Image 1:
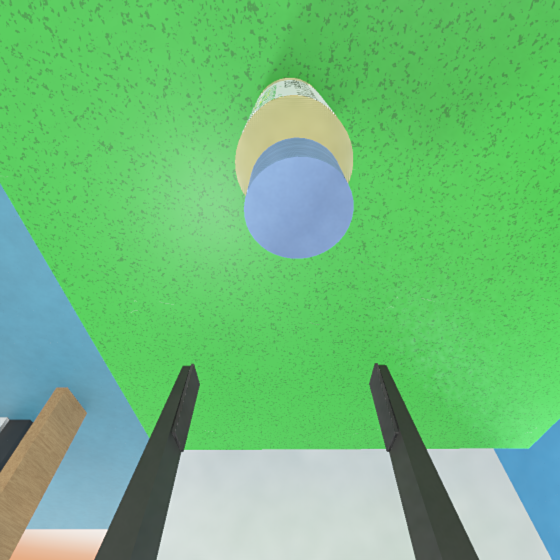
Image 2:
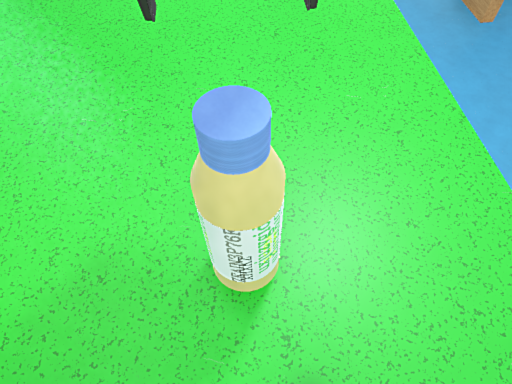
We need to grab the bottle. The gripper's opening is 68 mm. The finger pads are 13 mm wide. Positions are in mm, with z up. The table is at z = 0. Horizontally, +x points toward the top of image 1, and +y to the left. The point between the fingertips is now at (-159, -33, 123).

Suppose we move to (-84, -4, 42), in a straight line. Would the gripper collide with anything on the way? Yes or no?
Yes
